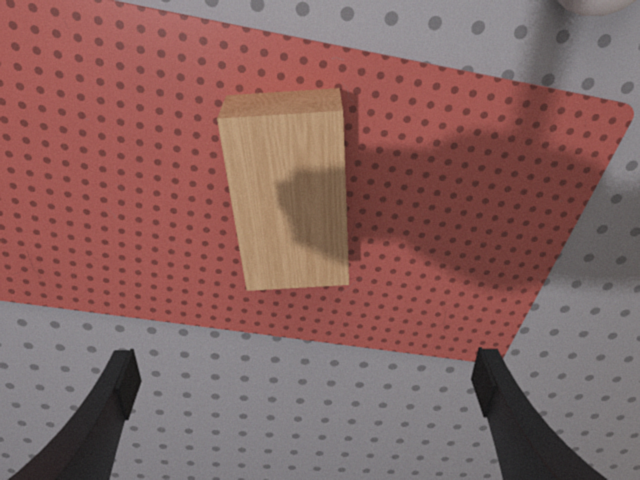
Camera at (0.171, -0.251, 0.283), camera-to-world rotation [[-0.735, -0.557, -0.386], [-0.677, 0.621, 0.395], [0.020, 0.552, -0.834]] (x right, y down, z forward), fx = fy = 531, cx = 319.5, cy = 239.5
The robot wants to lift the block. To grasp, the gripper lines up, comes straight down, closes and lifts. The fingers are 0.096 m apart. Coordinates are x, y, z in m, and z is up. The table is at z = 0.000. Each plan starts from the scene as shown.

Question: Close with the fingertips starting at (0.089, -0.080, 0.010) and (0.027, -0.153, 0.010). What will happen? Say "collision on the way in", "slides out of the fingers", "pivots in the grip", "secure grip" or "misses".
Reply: secure grip

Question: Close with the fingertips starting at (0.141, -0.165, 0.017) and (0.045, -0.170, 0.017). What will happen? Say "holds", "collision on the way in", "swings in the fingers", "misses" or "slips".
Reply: slips

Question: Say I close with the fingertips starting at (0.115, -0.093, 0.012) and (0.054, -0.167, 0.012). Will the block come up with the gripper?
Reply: Yes

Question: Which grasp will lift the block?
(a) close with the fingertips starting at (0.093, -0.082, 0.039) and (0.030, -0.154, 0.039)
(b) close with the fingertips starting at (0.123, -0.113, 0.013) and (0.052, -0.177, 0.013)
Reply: (b)

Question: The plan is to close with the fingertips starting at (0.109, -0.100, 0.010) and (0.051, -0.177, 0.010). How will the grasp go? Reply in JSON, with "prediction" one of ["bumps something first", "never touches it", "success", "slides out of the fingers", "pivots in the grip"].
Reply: {"prediction": "success"}

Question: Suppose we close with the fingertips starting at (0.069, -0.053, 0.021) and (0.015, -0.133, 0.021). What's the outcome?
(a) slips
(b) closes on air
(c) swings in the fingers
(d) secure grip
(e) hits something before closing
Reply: a

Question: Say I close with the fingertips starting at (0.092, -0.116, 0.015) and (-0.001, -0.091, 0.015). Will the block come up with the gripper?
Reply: No

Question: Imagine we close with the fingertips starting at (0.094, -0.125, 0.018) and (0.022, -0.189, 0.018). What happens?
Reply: A finger hits the block on the way in.

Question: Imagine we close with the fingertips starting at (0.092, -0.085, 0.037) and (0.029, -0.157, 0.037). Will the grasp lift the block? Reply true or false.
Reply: false
